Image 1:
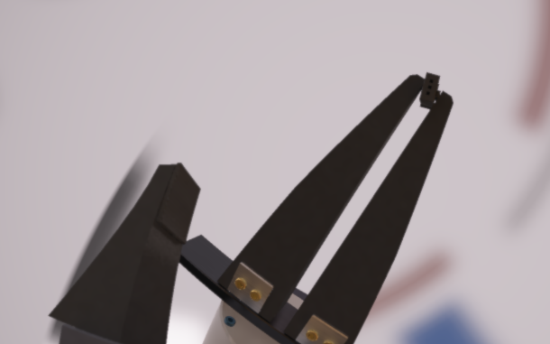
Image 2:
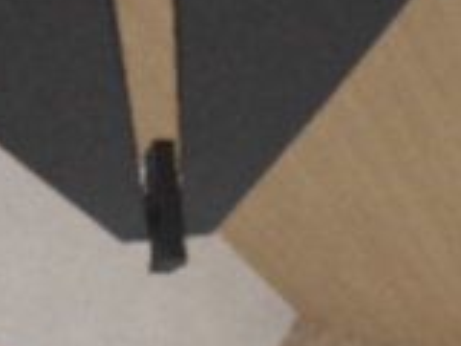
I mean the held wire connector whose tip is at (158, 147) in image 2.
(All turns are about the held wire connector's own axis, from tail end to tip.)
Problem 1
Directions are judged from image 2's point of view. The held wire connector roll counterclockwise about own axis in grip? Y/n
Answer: No

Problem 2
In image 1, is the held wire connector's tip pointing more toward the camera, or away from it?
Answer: Toward

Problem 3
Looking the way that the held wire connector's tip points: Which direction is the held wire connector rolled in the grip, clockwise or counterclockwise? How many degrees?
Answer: 18° clockwise

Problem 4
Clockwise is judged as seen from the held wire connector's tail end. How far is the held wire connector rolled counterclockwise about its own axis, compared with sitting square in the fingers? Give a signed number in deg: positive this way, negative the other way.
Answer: -18

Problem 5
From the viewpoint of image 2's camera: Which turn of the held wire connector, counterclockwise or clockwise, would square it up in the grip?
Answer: Counterclockwise
